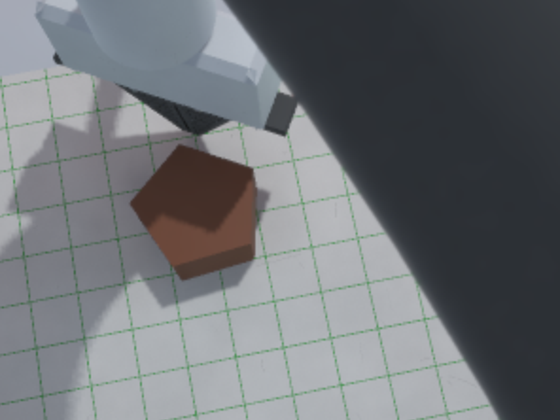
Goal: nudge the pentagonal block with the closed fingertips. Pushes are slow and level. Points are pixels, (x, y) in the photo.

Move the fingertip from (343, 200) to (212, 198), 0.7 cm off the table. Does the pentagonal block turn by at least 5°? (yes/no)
yes
